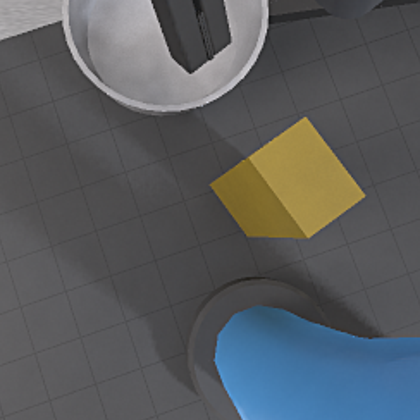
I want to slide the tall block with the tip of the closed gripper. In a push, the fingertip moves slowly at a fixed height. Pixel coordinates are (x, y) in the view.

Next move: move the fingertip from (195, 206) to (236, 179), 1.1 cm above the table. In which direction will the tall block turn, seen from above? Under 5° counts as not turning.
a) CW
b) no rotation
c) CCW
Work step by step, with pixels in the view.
In the view, it goes mostly right.
The center of mass is at (270, 188). Projected to the push's height, it's at (250, 195).
The push's line passes above the center of mass.
Pushing right, above the center of mass, turns it clockwise.
Answer: a
